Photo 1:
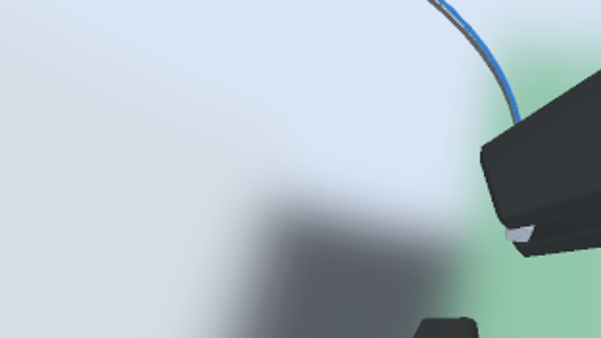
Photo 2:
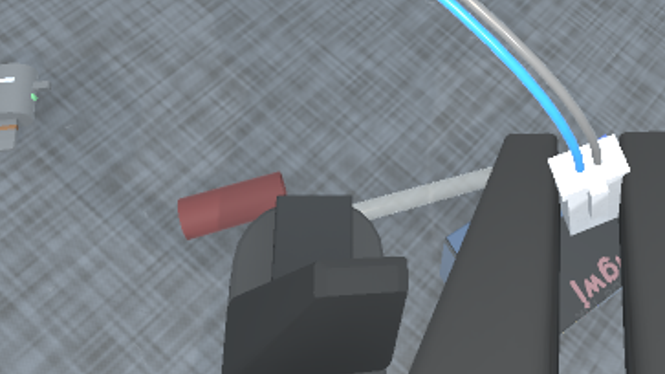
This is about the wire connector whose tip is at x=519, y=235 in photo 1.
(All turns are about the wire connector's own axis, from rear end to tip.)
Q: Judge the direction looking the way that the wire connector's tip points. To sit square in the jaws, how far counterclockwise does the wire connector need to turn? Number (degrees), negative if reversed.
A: -21
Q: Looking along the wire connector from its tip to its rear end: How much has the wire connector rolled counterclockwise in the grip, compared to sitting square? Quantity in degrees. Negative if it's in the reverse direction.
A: -21
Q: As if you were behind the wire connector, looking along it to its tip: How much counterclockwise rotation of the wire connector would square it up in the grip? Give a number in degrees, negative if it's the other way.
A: -21
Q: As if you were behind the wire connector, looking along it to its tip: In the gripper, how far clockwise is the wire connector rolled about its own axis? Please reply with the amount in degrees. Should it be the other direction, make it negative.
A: -21
